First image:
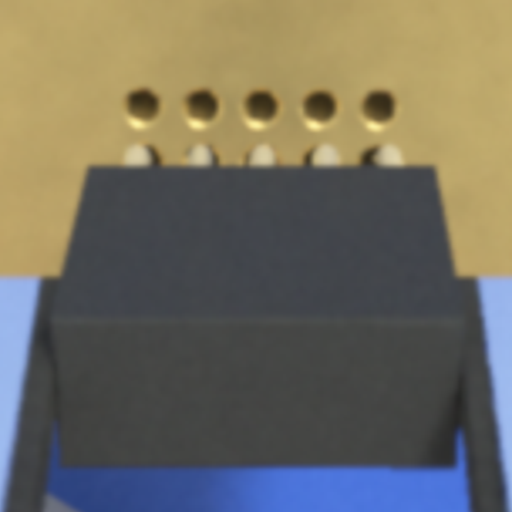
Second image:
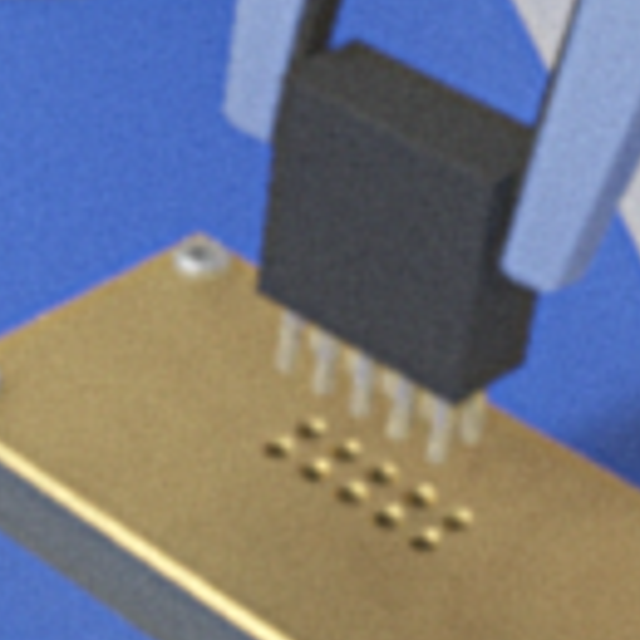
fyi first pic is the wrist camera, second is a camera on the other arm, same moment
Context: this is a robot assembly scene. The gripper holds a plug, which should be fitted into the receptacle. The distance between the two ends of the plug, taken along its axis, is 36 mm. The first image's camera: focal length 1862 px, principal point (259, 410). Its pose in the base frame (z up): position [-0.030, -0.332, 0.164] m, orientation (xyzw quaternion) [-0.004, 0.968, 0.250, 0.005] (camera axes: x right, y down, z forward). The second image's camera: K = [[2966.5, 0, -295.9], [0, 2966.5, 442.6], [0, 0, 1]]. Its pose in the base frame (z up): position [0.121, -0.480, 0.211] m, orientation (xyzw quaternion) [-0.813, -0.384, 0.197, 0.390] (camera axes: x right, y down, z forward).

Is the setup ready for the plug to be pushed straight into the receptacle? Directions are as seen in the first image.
Yes. It's lined up and straight, so slide it straight in.
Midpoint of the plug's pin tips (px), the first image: (262, 186)
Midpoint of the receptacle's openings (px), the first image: (260, 136)
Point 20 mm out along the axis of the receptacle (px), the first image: (258, 228)
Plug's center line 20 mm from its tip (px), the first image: (260, 291)
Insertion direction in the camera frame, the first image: [0.01, -0.48, 0.87]
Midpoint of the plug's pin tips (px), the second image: (376, 401)
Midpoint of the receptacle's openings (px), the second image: (365, 484)
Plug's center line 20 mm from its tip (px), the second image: (400, 242)
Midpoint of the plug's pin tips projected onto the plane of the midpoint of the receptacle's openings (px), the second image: (364, 482)
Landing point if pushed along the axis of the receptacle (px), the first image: (264, 138)
